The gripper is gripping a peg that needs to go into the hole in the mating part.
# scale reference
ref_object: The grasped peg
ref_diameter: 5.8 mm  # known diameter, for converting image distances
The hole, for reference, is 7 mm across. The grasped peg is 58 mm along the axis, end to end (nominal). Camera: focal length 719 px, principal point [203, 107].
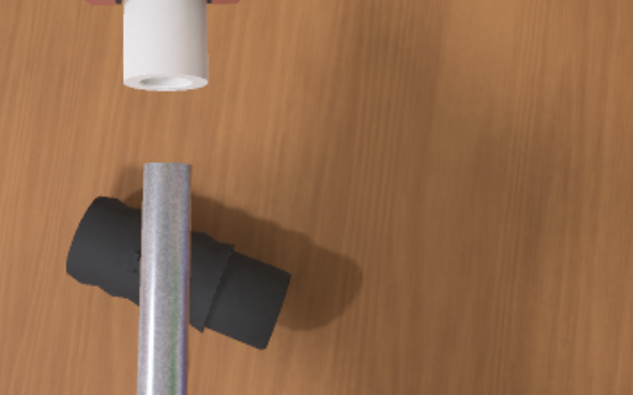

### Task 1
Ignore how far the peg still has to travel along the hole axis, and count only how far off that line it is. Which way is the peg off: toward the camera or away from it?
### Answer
Toward the camera, 13.0 mm.
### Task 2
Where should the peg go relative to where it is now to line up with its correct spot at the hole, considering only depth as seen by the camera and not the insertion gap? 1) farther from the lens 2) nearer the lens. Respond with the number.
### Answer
1
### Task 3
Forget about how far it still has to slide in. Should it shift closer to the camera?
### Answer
No
